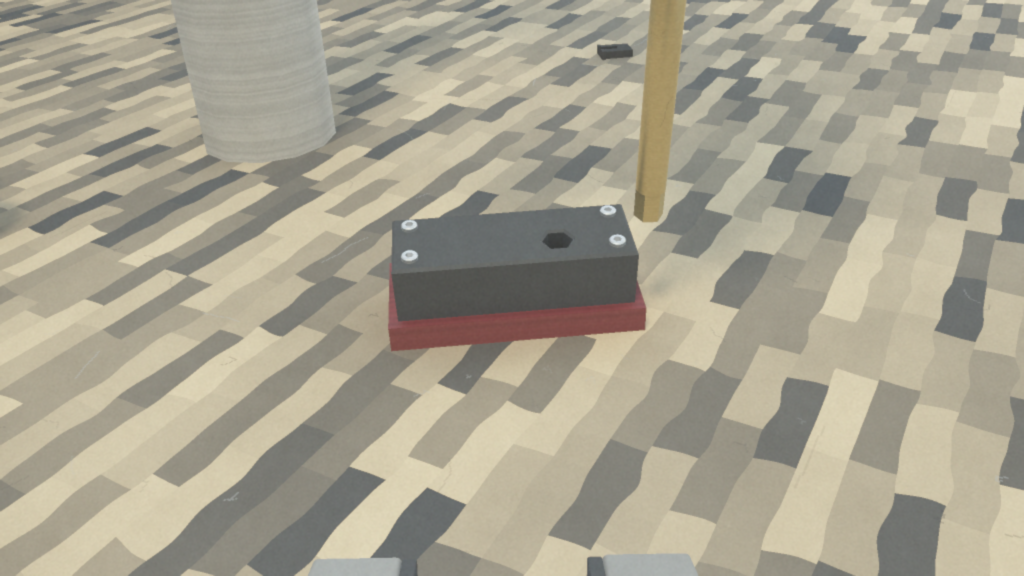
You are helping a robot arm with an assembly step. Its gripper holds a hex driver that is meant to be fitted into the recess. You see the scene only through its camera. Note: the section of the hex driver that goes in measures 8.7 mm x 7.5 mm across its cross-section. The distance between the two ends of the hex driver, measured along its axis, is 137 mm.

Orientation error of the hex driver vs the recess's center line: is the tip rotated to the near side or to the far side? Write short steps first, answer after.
Tip at (648, 215)
50 mm back along its center line: (662, 58)
If it were straight, that would be at (662, 55)
The difference has a component of 2.7 px to the near side
At about 1.67 px/mm, that's 2.7 / 1.67 = 1.6 mm
Its rear end leans asin(1.6 / 50) = 2° that way, so its tip points to the far side
=> Far side
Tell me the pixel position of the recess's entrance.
(557, 238)
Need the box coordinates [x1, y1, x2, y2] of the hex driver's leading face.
[635, 209, 660, 222]
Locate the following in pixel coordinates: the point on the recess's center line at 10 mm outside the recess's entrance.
(557, 211)
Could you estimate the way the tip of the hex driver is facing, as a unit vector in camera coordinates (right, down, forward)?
[0.03, 0.75, 0.66]
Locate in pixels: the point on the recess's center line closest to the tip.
(557, 215)
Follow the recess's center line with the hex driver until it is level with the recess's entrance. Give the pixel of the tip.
(645, 238)
